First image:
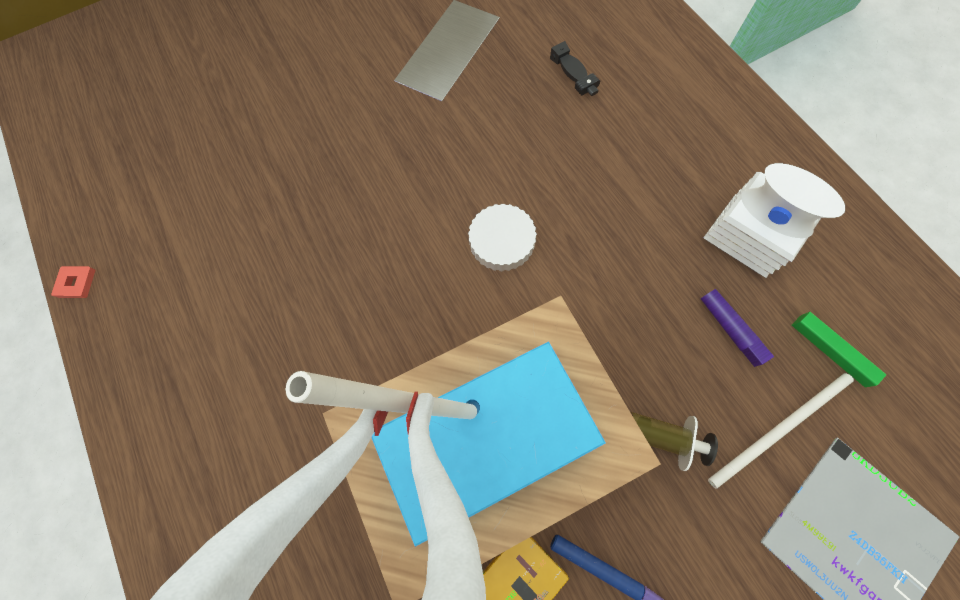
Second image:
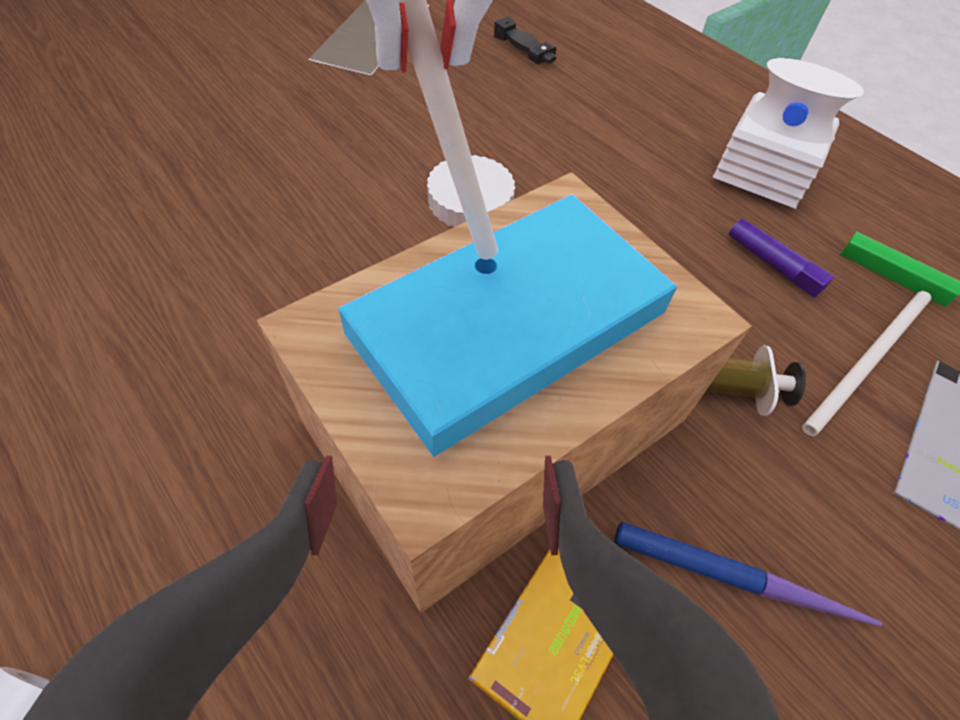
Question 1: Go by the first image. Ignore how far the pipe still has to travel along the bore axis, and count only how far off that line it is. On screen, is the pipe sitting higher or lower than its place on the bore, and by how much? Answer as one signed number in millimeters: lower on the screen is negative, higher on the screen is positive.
-3 mm

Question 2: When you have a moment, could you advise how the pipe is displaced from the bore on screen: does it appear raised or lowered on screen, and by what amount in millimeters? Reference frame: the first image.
Lowered, 3 mm

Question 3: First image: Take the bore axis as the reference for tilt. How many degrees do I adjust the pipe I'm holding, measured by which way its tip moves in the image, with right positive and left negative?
-15°

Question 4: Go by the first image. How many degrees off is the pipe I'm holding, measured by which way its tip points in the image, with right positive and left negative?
15°
